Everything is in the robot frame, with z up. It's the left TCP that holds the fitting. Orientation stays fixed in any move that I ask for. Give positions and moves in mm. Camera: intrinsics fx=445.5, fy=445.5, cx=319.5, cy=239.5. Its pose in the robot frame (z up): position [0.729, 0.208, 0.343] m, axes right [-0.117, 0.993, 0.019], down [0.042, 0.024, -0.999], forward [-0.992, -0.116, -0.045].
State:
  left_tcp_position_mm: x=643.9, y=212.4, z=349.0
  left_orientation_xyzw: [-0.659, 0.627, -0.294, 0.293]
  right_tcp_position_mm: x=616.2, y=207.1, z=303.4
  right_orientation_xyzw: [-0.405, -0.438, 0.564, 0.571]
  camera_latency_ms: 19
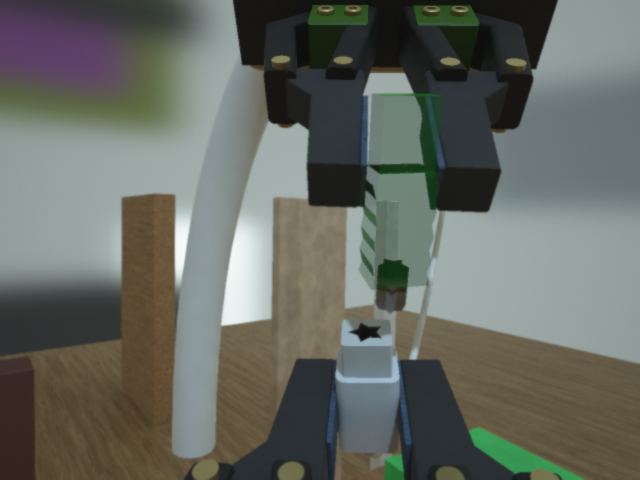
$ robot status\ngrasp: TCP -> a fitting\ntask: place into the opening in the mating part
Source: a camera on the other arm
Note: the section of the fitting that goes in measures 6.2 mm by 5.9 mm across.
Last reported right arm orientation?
[-0.405, -0.438, 0.564, 0.571]
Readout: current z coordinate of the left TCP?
349.0
